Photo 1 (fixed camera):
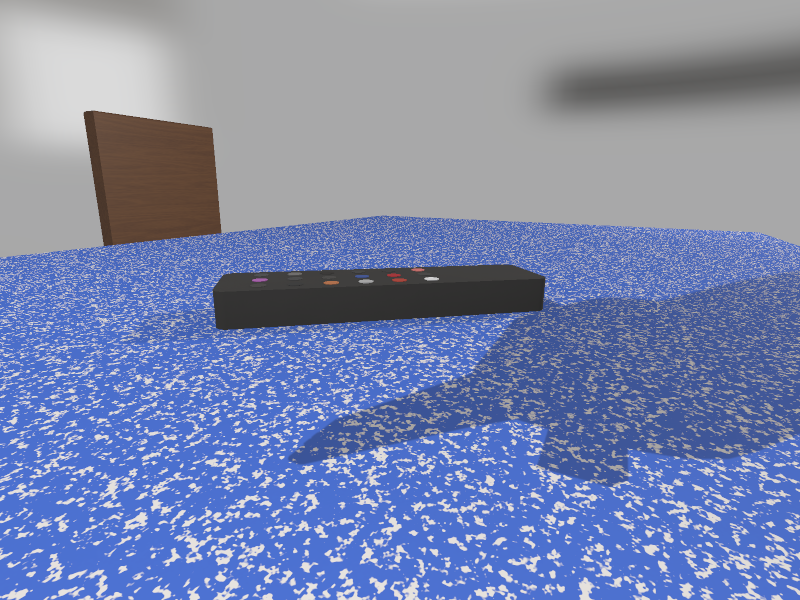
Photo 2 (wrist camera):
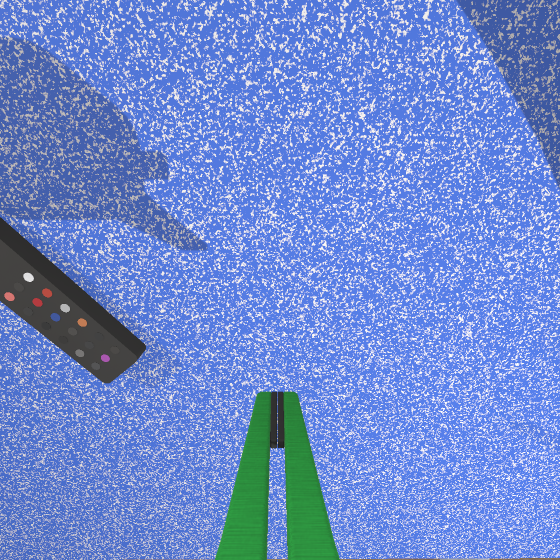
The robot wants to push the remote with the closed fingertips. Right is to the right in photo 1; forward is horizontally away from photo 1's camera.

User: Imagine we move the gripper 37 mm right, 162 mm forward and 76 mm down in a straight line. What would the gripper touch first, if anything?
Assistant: Nothing
